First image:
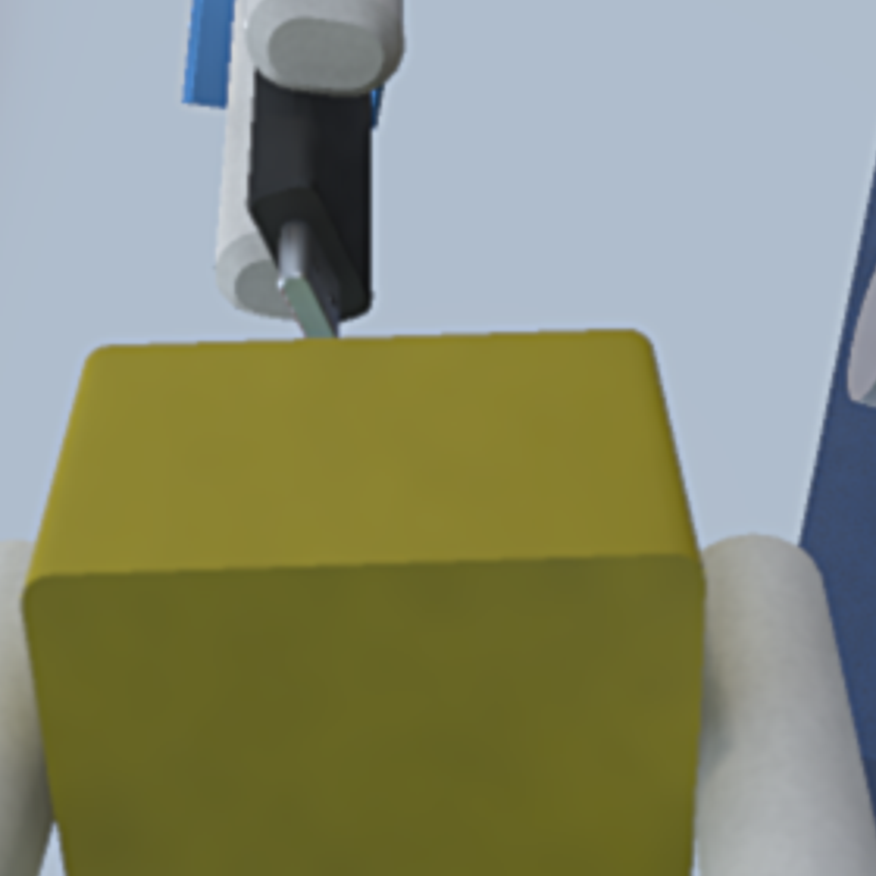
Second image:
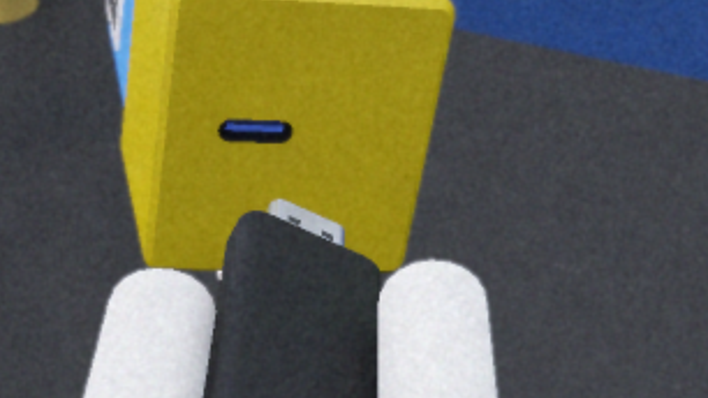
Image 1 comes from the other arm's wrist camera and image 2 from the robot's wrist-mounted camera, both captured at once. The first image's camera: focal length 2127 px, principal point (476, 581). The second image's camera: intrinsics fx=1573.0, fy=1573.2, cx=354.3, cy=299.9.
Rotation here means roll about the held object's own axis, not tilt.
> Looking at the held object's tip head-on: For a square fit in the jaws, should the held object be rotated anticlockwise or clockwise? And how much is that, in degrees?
clockwise, 30°

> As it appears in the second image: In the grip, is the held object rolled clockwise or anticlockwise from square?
clockwise

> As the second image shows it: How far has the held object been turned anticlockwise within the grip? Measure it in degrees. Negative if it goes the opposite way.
-30

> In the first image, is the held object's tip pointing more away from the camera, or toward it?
toward
